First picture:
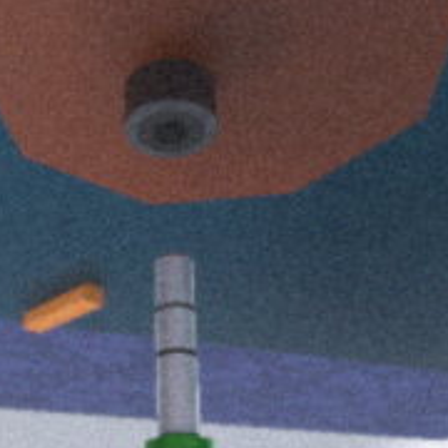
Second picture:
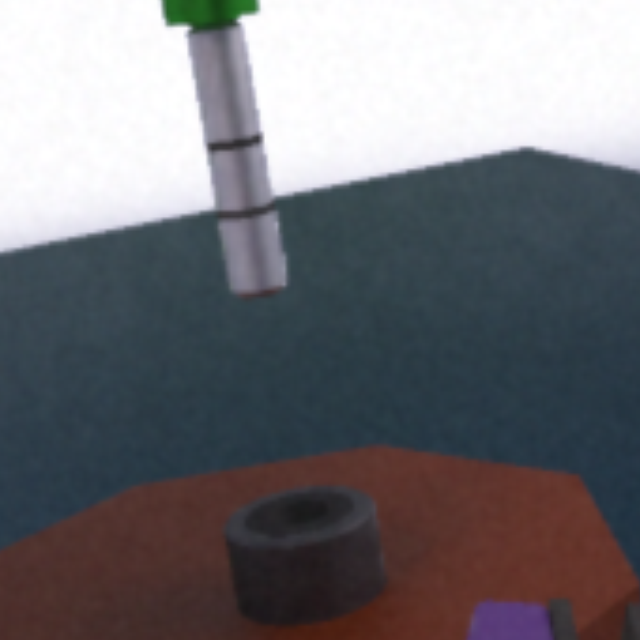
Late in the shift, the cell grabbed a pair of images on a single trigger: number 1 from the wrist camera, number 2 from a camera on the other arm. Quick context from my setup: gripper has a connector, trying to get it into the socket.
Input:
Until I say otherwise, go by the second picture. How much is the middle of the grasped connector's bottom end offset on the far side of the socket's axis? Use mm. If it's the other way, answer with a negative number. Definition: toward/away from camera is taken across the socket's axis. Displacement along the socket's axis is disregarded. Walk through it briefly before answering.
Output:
The second picture: tip at (260, 293), socket at (299, 513)
The first picture: tip at (173, 259), socket at (170, 132)
Let g be the gap along the axis, d the offset away from the second picture's camera, and s the offset to the right in the second picture
s ≈ -0.2 mm
In the second picture it looks 24.4 mm out along the axis: 0.93 g + 0.36 d = 24.4
In the first picture it looks 0.0 mm across the axis (right is positive): 0.81 d - 0.59 s = 0.0
Solving: g = 26.3 mm, d = -0.1 mm
Final answer: -0.1

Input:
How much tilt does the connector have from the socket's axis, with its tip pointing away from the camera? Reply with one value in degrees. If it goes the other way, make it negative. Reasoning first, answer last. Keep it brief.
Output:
If it were straight, the connector would be seen about 77° from end-on
It's seen about 77° from end-on
Its rear end leans 77 - 77 = 0°
Final answer: 0

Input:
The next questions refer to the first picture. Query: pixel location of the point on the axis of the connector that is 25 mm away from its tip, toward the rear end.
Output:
(178, 408)

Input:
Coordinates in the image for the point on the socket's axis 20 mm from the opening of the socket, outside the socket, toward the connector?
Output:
(172, 227)

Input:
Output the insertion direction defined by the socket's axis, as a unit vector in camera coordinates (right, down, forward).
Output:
[0.00, -0.91, 0.42]

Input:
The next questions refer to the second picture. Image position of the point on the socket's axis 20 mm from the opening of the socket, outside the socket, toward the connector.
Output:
(271, 345)

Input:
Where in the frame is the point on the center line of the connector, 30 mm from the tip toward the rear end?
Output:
(213, 20)

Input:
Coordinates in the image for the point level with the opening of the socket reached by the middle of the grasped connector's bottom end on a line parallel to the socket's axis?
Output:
(297, 513)

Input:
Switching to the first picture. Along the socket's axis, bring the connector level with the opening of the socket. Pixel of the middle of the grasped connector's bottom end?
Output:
(170, 131)

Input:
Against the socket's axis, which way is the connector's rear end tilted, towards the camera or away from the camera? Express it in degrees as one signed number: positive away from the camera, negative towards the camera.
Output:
0

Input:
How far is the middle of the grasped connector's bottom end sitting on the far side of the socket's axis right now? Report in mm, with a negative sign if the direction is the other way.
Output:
-0.3
